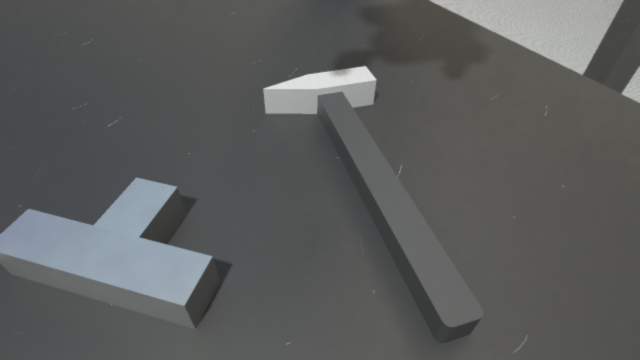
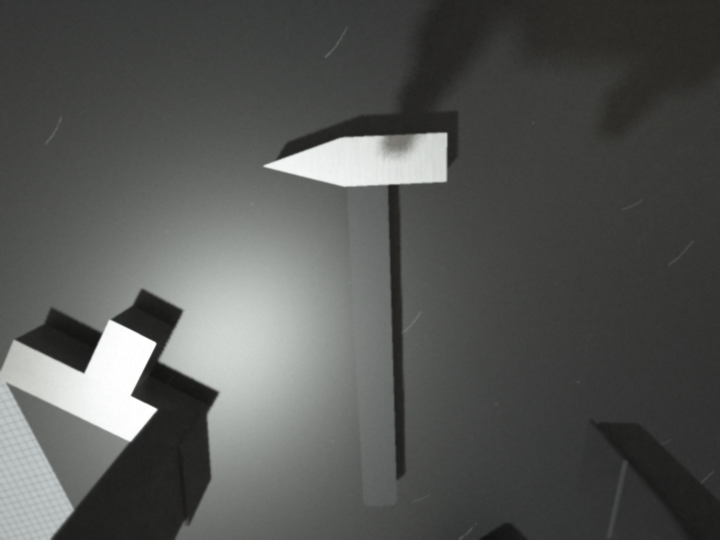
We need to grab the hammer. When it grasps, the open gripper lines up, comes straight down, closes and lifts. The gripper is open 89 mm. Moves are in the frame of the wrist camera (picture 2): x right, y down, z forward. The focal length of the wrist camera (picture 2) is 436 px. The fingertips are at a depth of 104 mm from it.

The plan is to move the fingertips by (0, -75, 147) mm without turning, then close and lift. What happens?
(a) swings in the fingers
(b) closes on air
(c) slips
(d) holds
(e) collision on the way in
d

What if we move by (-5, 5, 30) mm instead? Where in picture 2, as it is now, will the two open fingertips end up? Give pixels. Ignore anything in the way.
(228, 420) and (516, 429)

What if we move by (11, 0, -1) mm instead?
(253, 444) and (627, 455)

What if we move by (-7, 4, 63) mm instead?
(247, 387) and (480, 394)

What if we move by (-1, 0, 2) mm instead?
(207, 439) and (571, 450)
